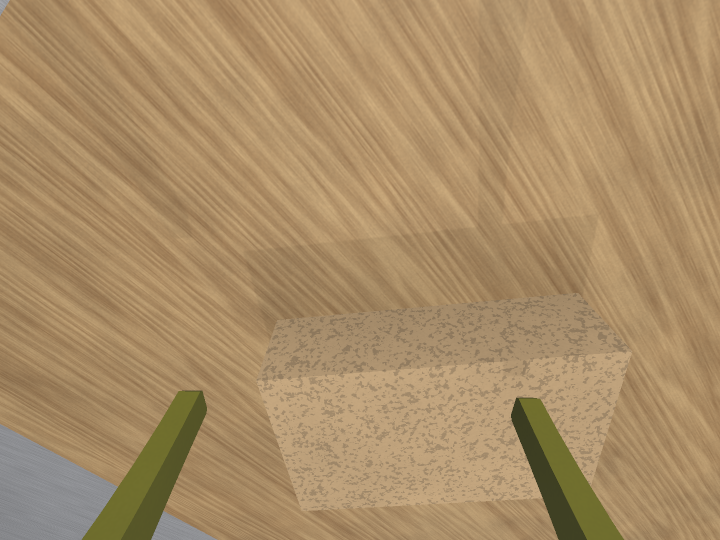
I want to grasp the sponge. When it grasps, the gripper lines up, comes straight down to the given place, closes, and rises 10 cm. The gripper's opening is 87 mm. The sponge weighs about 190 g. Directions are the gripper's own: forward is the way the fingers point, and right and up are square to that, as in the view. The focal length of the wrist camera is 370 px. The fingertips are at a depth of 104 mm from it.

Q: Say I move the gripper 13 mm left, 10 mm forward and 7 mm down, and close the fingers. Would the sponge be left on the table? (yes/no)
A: yes

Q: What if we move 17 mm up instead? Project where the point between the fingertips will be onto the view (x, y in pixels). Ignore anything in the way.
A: (359, 355)

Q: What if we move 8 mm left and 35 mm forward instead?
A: (338, 326)

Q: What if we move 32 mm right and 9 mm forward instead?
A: (465, 381)
